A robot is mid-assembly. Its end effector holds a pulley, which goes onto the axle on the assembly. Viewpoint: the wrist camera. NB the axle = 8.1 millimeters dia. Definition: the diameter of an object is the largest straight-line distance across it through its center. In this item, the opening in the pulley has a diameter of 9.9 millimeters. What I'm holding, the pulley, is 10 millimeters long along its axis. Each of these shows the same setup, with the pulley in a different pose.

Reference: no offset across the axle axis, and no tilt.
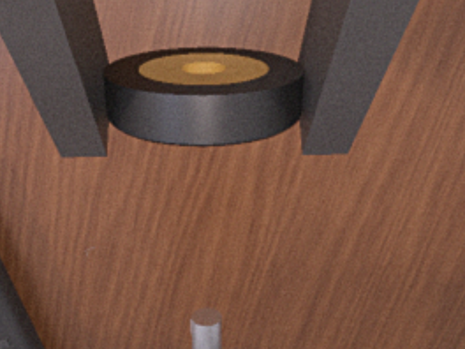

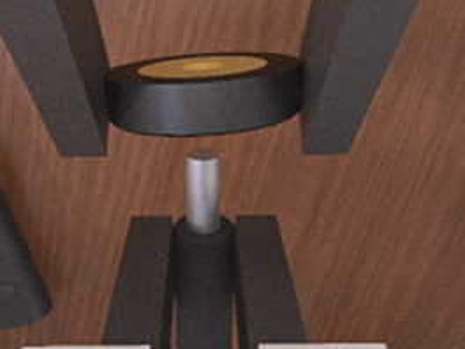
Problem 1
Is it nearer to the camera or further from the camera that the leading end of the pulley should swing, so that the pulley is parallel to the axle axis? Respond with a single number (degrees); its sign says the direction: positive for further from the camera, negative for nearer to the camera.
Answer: 5
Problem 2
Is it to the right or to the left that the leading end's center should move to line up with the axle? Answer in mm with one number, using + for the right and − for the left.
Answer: -0.6
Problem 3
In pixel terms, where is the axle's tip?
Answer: [203, 154]
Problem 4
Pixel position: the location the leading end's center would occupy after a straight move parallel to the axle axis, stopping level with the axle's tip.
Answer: [205, 156]

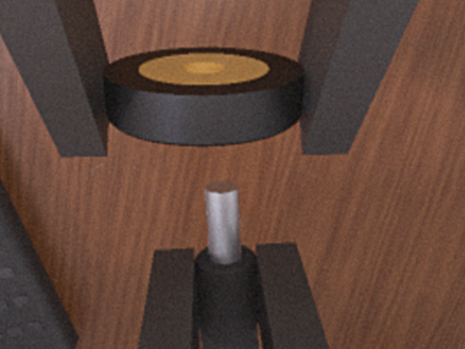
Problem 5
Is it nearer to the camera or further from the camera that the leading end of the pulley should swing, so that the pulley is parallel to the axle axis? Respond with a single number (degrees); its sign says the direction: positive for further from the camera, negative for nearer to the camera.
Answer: -2
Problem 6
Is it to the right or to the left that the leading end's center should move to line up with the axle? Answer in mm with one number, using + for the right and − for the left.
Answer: 3.1
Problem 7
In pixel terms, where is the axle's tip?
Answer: [221, 186]
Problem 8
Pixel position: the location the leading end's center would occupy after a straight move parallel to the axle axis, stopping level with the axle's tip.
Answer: [209, 190]

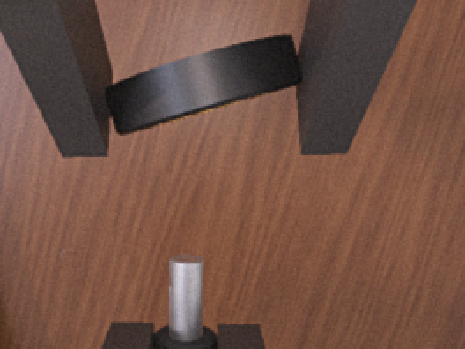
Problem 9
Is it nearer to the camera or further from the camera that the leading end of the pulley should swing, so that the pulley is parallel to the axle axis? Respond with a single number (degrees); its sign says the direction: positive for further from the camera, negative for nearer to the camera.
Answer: 3
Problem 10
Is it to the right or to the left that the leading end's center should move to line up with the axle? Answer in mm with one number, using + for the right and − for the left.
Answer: -4.4
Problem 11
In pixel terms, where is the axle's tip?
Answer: [187, 258]
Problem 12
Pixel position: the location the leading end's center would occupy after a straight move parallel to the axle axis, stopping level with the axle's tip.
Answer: [206, 260]

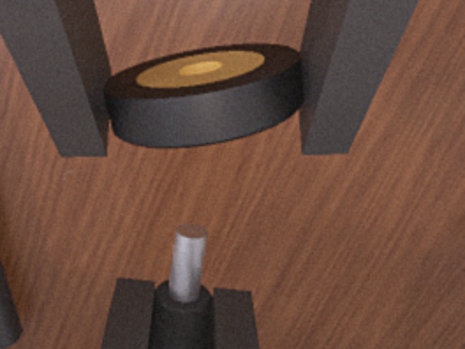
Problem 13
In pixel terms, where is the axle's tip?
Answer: [191, 230]
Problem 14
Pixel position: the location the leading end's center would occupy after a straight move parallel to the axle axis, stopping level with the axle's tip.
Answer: [191, 237]

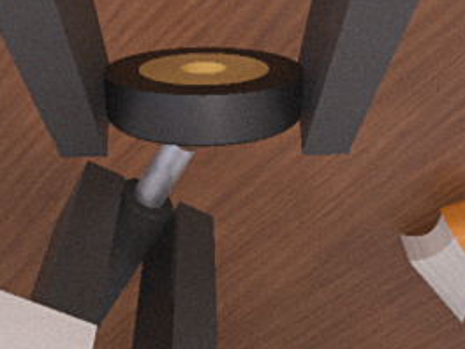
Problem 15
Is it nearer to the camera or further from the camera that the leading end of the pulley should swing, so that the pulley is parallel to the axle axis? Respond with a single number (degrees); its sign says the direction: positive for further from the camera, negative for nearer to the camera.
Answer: 3
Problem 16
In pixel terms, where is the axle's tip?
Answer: [182, 140]
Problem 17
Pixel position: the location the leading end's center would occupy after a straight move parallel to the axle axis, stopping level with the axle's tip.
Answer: [180, 152]
